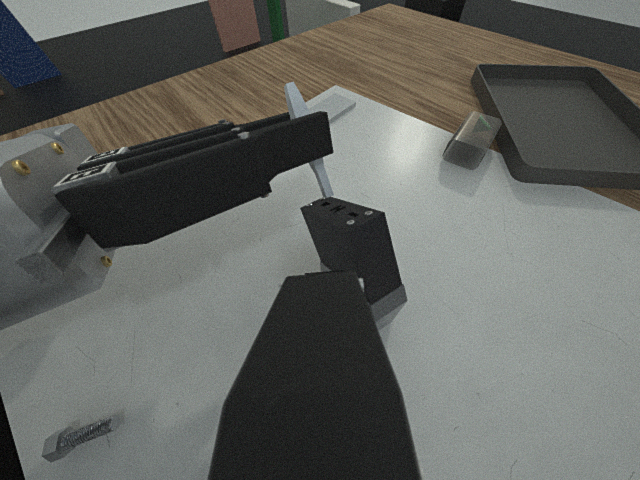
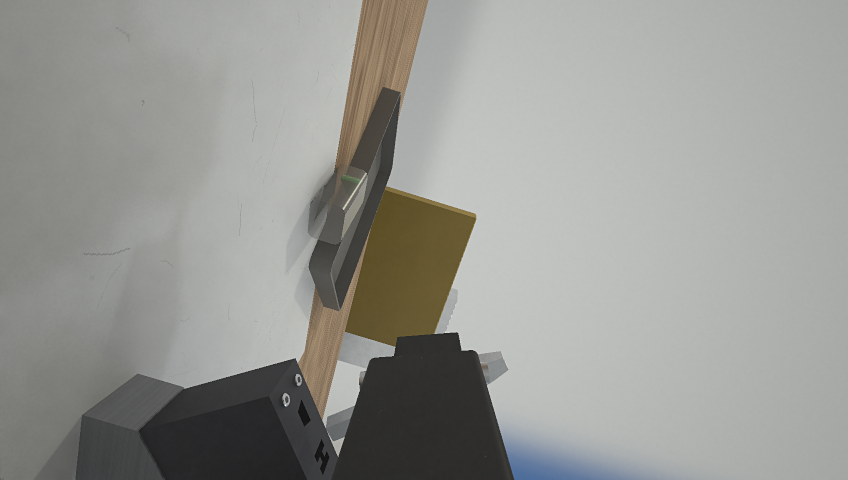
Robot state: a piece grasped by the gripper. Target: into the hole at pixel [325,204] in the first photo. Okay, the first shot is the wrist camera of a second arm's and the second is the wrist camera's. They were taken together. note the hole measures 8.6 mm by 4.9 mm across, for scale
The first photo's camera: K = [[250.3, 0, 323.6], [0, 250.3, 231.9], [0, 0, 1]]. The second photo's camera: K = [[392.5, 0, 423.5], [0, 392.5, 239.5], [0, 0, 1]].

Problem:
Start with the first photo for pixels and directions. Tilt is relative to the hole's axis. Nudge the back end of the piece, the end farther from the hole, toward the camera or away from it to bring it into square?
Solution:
Toward the camera
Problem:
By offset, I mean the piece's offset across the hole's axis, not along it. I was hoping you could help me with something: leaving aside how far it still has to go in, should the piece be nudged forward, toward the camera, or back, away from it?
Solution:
back
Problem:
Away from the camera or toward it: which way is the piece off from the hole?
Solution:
toward
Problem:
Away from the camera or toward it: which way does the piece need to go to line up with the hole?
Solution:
away
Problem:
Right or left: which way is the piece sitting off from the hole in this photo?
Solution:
right
